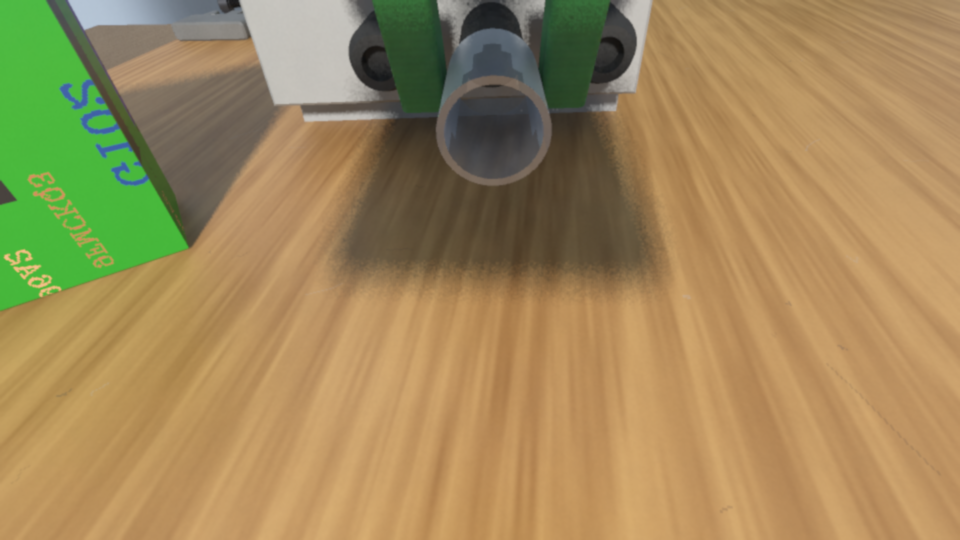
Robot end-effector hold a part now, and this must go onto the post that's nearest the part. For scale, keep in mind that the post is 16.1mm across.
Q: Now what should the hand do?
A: It's lined up and straight, so guide it straight on.
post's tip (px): (491, 59)
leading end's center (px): (492, 77)
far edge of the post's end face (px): (493, 87)
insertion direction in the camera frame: [0.01, -0.66, 0.76]
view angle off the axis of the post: 16.2 degrees
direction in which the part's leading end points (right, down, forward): [0.01, -0.66, 0.76]
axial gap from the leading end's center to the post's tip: 12 mm
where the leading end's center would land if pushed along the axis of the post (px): (491, 60)
